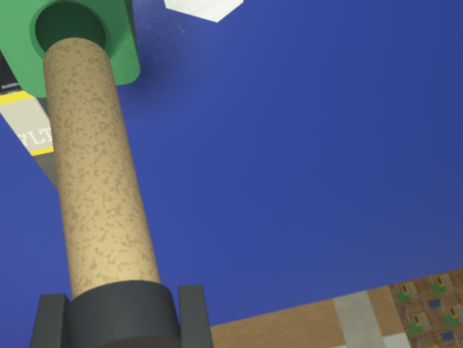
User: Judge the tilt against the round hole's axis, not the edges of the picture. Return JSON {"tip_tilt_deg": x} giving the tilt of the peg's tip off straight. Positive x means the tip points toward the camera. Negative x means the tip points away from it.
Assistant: {"tip_tilt_deg": -2}

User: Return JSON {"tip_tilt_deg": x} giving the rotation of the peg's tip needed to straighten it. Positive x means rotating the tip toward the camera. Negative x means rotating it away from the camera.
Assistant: {"tip_tilt_deg": 2}

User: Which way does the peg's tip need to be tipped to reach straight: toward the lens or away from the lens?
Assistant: Toward the lens, by 2°.

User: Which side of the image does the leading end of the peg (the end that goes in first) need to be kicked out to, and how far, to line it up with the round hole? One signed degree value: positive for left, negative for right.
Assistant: -5°

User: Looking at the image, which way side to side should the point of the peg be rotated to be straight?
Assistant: Right

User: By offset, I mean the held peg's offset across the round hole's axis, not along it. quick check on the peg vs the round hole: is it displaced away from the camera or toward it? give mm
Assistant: away from the camera, 6.3 mm

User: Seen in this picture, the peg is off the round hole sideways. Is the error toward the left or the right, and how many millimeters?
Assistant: Toward the right, 2.3 mm

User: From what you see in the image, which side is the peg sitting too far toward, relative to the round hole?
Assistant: The right

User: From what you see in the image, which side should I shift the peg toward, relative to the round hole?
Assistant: The left
